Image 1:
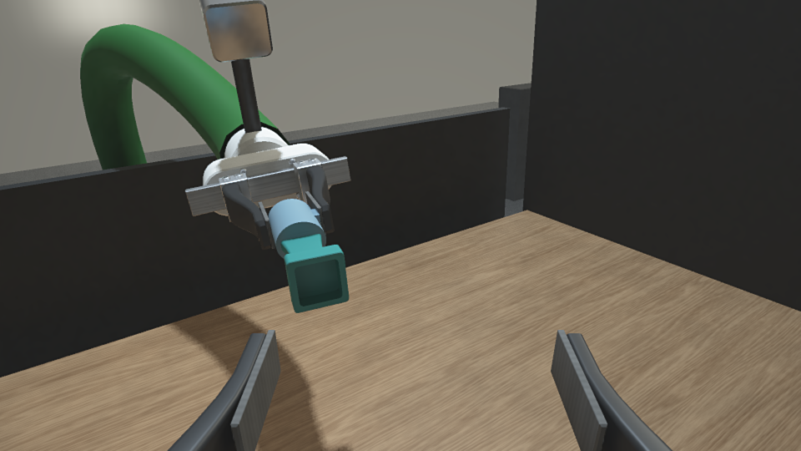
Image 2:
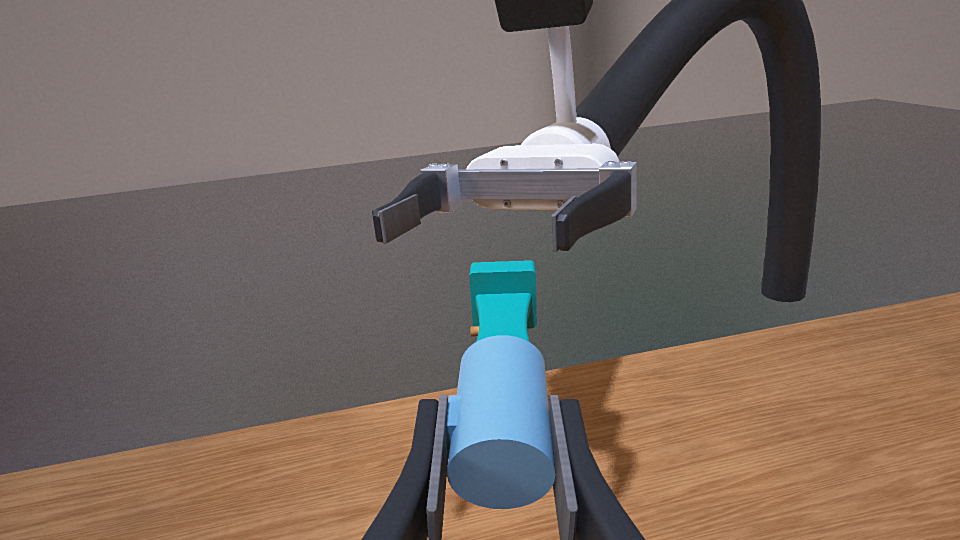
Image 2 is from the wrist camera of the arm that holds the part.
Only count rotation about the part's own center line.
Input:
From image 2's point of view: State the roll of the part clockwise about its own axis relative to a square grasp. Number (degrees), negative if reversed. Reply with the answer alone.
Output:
-3.1

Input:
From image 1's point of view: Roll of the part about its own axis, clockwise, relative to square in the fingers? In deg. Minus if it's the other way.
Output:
3.1

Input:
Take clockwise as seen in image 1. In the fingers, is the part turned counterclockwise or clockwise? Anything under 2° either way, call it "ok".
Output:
Clockwise
